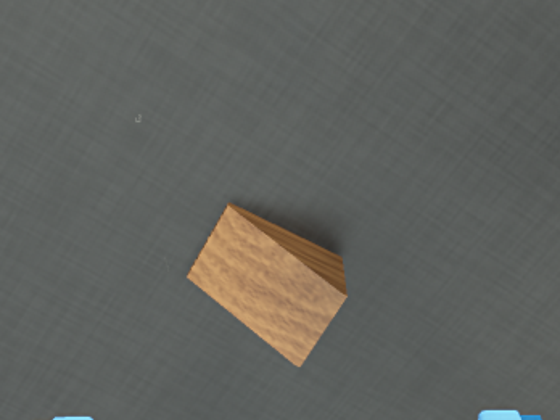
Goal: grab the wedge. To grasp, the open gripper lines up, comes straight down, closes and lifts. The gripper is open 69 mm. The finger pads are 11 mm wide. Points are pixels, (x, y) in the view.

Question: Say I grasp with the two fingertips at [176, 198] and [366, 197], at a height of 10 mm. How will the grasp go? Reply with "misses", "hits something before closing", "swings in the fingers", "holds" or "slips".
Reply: misses
